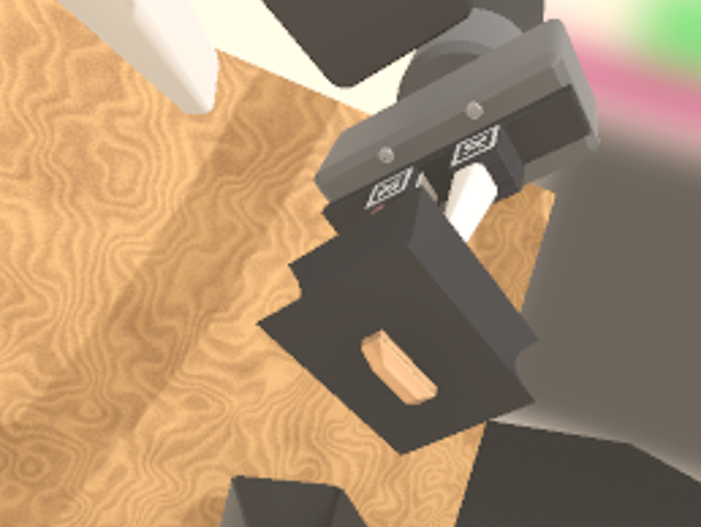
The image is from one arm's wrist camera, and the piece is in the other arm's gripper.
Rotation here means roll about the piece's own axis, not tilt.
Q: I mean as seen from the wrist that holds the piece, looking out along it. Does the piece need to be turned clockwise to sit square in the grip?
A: No

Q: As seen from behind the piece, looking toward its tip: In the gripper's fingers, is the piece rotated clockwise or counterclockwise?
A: Clockwise
